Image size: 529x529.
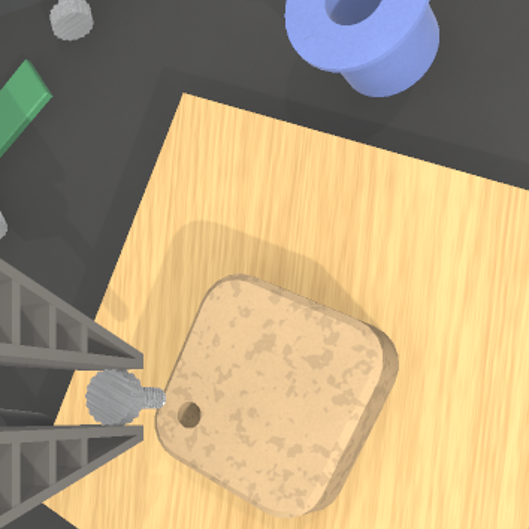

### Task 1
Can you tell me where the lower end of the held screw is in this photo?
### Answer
(157, 398)

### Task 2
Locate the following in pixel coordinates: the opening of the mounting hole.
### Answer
(189, 415)

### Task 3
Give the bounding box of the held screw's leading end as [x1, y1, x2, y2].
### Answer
[148, 387, 166, 408]

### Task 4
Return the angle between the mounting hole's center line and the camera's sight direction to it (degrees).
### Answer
29°

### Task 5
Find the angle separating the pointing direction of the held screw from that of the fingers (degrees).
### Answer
0°

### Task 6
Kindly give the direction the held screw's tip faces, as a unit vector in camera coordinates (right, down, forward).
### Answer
[0.54, 0.00, 0.84]

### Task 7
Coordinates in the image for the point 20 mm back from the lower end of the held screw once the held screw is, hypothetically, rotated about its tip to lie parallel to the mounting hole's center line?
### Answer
(116, 395)

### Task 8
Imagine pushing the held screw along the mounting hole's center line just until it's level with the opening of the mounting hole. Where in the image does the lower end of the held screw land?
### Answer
(166, 398)

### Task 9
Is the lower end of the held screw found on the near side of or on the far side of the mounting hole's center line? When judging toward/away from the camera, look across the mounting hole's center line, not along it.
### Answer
far side

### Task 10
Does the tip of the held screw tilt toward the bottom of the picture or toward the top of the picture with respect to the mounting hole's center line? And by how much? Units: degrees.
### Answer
up, 1°
